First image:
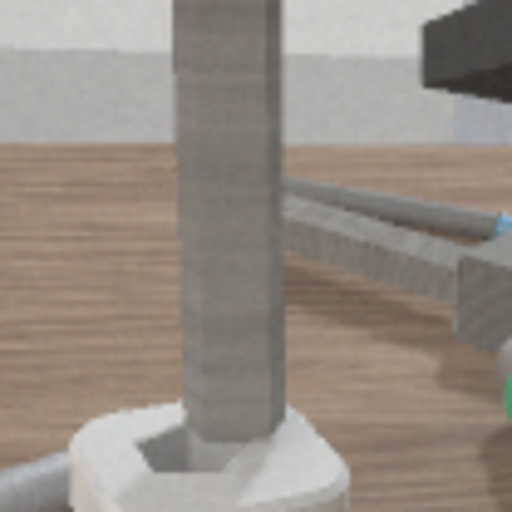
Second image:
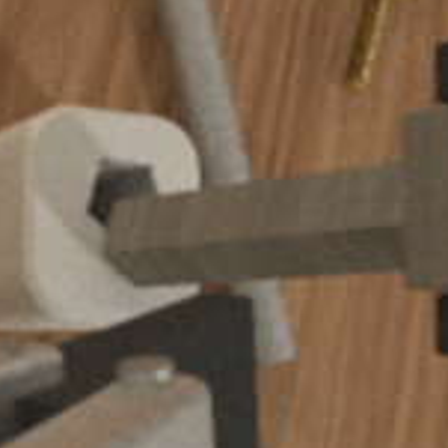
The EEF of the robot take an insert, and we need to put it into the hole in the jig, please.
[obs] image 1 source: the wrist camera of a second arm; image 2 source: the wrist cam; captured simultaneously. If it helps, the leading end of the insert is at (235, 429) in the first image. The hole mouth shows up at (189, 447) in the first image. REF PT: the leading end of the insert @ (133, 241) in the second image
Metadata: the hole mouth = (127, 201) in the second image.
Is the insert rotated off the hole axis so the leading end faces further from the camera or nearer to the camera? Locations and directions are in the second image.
Nearer
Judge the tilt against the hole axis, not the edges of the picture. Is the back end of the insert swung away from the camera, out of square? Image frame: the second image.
Yes
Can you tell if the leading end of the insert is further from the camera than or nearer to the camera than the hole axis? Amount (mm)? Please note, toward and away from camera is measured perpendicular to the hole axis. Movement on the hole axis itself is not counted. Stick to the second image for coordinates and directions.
Nearer, 1.8 mm
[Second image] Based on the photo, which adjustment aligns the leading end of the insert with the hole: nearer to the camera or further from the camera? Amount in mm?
Further, 1.8 mm
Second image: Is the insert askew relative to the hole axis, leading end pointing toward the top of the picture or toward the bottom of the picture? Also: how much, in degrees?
Up, 4 degrees
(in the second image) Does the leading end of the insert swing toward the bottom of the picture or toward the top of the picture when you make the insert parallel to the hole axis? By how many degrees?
Down, 4 degrees
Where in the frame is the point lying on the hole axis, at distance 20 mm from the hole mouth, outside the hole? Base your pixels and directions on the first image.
(188, 318)
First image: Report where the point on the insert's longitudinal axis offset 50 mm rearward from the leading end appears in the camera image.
(229, 73)
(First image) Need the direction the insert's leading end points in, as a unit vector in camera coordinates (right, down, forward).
[-0.03, 0.96, 0.27]
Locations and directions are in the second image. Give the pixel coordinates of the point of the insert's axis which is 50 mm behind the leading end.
(372, 216)
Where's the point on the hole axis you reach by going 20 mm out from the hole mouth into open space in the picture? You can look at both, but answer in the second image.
(194, 183)
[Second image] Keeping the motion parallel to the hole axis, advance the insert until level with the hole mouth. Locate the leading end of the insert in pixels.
(128, 242)
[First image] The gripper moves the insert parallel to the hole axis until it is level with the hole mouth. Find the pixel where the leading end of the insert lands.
(235, 439)
